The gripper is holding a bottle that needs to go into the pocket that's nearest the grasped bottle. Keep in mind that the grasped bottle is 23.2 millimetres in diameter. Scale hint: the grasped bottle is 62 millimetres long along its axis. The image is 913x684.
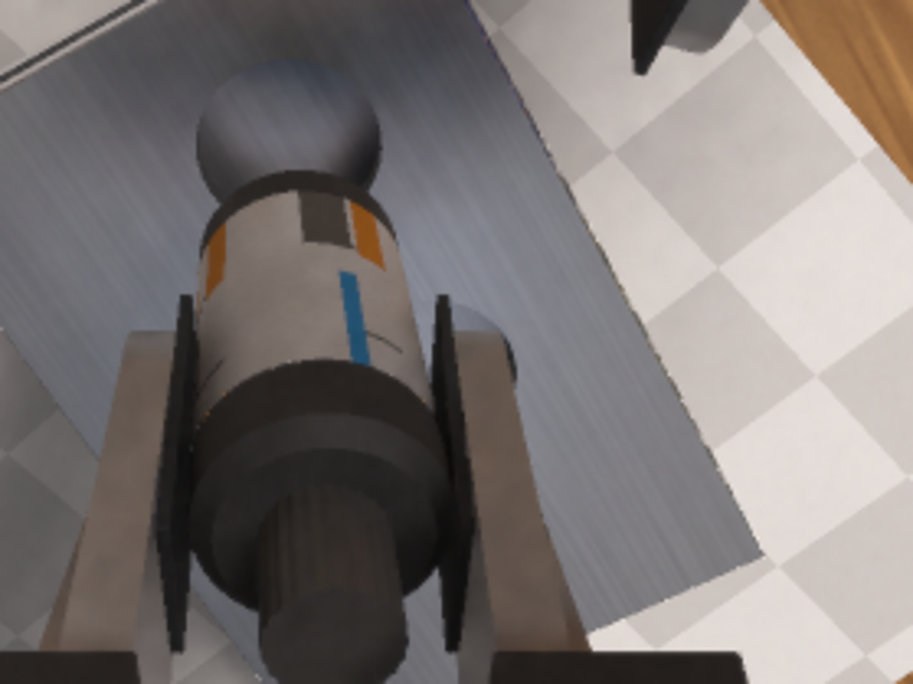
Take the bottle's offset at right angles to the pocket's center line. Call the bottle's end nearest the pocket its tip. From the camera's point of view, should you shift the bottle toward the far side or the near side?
The near side
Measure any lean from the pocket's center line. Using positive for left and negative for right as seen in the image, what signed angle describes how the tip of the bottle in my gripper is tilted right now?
3°
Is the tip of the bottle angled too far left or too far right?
Too far left
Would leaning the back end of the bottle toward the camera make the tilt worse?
No
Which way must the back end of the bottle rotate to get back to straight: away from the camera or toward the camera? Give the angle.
Toward the camera, 5°
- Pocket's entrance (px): (289, 148)
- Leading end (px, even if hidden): (298, 250)
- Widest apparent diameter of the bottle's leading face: 162 px
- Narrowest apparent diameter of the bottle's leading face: 141 px
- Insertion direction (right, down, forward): [-0.01, -0.37, 0.93]
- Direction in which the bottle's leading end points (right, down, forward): [-0.06, -0.45, 0.89]
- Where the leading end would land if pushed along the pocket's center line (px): (299, 162)
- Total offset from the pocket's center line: 2.4 mm
